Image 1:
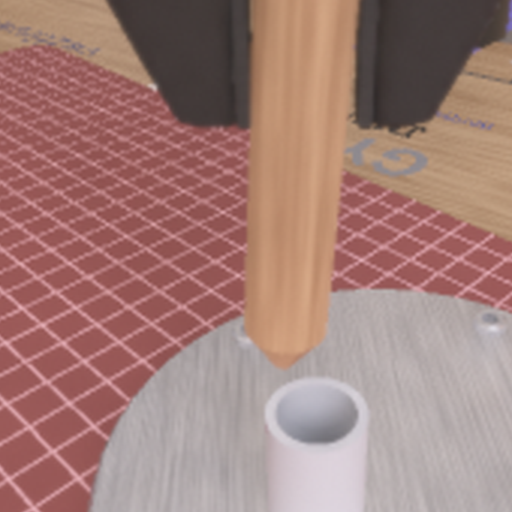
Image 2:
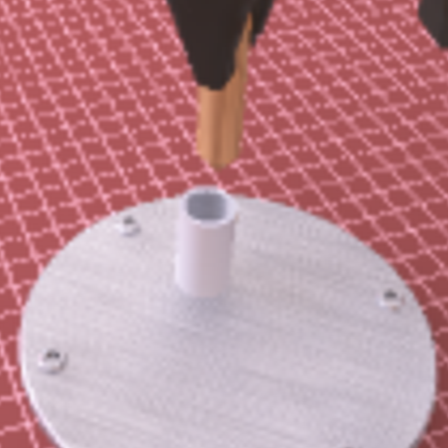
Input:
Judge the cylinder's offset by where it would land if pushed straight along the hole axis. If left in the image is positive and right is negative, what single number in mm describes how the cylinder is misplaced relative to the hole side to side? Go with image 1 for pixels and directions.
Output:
+4.5 mm
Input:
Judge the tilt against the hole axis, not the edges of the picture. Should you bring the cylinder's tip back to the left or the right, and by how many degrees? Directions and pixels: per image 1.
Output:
The right, 4°
